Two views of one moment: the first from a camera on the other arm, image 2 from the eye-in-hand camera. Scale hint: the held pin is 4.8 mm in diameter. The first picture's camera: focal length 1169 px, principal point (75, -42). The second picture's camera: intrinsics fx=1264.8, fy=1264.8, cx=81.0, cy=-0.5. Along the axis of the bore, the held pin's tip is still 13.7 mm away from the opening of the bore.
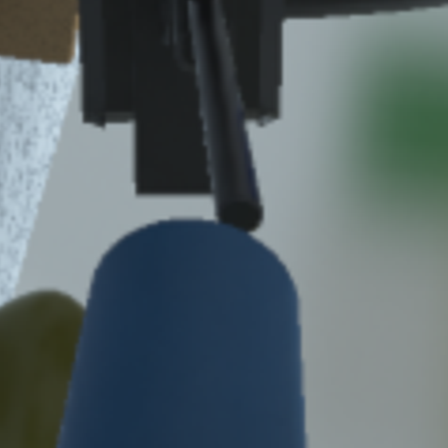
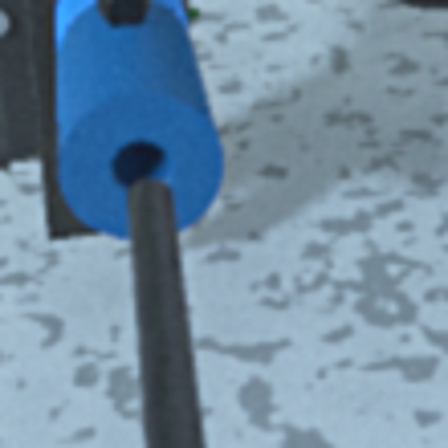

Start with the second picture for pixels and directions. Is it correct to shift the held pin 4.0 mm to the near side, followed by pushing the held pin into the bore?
No. That move goes the wrong way. Tilt the held pin's tail end 6° to the near side, pivoting on its tip. Move the held pin 4.0 mm to the far side. Then guide it straight in.
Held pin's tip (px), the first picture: (240, 217)
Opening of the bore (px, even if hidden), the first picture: (193, 305)
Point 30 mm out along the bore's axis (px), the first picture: (206, 133)
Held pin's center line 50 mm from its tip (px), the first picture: (206, 16)
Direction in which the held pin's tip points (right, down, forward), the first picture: [-0.04, 0.36, -0.93]
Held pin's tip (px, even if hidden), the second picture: (149, 196)
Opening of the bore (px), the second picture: (141, 168)
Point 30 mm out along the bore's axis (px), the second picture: (163, 323)
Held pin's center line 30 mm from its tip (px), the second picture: (171, 413)
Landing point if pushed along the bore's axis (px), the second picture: (140, 136)
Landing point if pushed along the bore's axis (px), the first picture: (238, 306)
